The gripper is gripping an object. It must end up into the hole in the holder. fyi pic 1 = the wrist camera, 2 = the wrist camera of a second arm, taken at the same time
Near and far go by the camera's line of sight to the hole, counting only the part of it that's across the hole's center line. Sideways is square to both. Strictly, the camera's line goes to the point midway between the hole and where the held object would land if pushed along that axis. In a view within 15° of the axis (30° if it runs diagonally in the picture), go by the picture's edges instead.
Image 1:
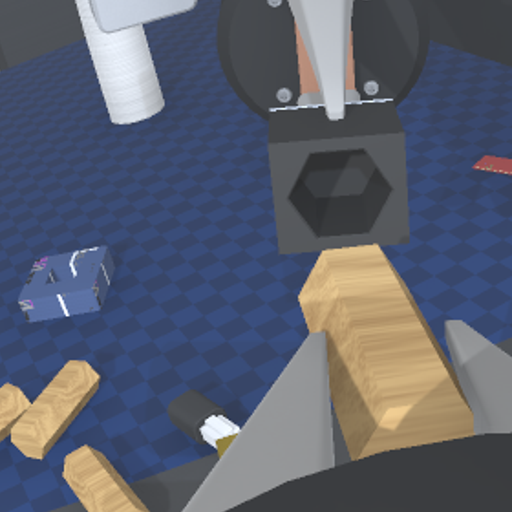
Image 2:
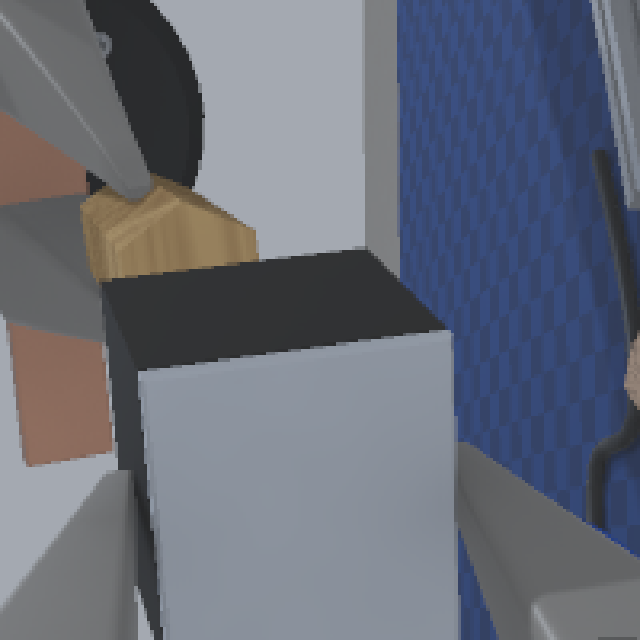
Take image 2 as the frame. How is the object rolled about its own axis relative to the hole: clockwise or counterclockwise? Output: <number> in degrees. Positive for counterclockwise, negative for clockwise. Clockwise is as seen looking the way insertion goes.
-2

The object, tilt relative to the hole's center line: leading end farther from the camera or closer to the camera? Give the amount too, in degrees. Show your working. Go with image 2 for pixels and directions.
Leading end at (192, 280)
50 mm back along its center line: (142, 231)
If it were straight, that would be at (137, 188)
The difference has a component of 38.7 px farther from the camera
At about 6.12 px/mm, that's 38.7 / 6.12 = 6.3 mm
Its tail end leans asin(6.3 / 50) = 7° that way, so its leading end points closer to the camera
=> closer, 7°
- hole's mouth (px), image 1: (340, 194)
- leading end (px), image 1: (351, 290)
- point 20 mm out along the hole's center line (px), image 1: (345, 230)
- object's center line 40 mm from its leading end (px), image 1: (403, 406)
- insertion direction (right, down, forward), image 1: [-0.03, -0.39, 0.92]
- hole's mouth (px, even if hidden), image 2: (245, 405)
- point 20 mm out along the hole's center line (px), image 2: (210, 343)
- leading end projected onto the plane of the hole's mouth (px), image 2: (264, 401)
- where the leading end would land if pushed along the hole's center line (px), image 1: (340, 203)

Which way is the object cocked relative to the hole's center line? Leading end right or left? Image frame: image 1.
left
